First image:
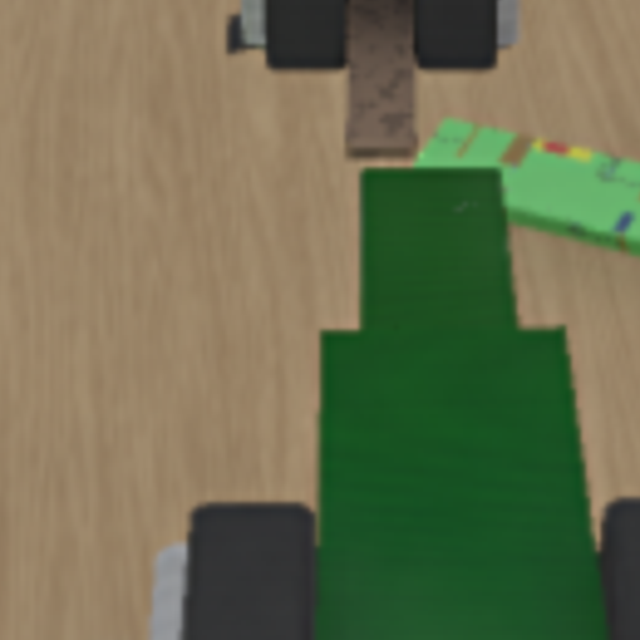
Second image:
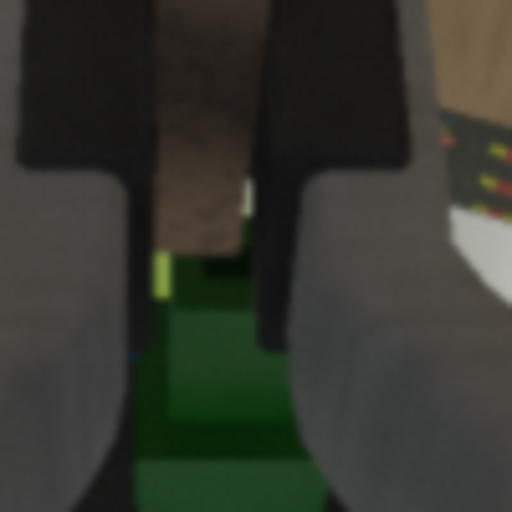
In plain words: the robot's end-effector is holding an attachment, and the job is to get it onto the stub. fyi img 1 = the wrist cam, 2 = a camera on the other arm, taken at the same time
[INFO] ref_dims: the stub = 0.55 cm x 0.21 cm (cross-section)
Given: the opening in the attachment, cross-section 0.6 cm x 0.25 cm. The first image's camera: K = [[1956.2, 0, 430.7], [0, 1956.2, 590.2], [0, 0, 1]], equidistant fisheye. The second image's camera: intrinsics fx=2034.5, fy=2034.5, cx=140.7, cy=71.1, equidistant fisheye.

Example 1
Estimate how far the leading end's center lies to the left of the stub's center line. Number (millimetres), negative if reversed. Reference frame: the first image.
-3.6
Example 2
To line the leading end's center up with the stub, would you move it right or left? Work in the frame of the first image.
left
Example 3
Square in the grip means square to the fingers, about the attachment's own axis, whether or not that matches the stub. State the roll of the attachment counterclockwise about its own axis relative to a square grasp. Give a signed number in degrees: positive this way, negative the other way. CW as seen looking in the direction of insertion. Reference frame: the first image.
0.0
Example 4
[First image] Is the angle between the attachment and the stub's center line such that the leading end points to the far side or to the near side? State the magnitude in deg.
2.4 degrees to the far side
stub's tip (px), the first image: x=381, y=153
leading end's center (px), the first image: x=430, y=204
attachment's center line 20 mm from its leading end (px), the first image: x=440, y=370
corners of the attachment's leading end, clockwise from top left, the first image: x=358, y=166, x=501, y=164, x=499, y=242, x=360, y=244
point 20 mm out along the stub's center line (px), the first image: x=382, y=317
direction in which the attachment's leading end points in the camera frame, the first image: [-0.03, -0.71, 0.70]
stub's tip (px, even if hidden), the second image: x=195, y=240
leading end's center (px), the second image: x=247, y=261
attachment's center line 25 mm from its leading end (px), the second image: x=235, y=382
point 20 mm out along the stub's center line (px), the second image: x=189, y=335
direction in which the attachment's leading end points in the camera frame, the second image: [-0.01, -0.47, -0.88]
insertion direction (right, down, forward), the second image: [0.00, -0.43, -0.90]
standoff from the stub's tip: 5.9 mm
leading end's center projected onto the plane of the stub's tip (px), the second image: x=251, y=231
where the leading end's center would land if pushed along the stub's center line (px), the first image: x=428, y=160
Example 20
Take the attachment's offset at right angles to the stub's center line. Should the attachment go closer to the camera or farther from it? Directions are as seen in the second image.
Closer
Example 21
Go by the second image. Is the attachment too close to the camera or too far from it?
Too far
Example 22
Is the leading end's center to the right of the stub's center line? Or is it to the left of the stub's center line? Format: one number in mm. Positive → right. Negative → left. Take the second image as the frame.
3.6
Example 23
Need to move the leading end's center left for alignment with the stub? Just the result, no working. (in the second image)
yes
